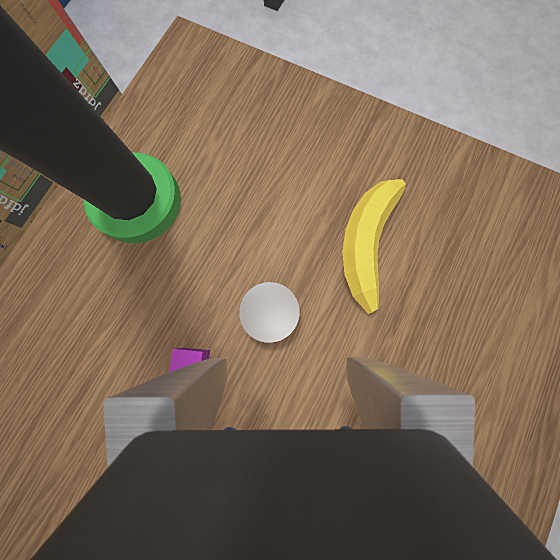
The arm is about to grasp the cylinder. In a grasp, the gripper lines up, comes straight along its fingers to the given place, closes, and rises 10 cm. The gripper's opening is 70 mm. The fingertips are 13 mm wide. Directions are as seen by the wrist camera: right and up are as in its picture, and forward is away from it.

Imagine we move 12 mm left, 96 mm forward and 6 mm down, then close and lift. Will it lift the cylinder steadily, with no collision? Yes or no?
No
